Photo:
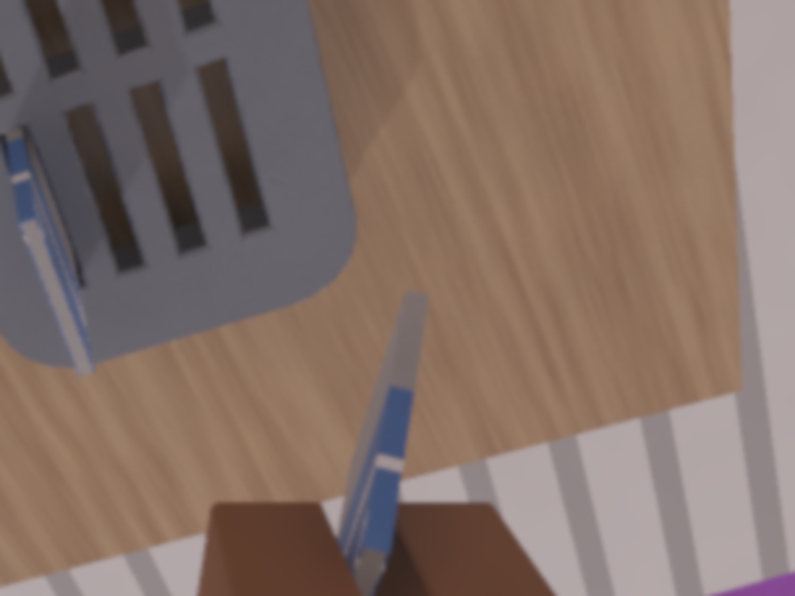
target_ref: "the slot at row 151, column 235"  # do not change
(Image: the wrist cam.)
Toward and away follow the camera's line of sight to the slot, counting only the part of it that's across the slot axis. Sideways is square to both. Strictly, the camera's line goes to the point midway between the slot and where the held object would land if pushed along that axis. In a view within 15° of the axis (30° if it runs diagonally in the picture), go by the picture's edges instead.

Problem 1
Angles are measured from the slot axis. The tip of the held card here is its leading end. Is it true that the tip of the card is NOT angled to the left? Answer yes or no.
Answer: yes

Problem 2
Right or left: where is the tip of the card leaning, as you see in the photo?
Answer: right

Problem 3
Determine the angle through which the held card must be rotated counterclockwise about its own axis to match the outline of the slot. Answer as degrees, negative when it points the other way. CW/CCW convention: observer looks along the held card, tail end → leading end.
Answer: 22

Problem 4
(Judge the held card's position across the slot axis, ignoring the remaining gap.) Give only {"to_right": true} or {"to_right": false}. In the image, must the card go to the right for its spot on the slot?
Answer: {"to_right": false}

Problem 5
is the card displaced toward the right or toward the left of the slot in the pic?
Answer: toward the right
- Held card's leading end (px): (387, 381)
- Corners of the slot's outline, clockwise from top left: (197, 68), (226, 58), (271, 227), (244, 235)
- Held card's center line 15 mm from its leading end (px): (369, 491)
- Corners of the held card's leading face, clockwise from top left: (406, 288), (429, 293), (371, 465), (351, 459)
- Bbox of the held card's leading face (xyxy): [351, 288, 429, 465]
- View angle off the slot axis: 32°
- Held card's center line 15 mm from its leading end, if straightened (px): (434, 485)
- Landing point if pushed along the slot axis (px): (282, 149)
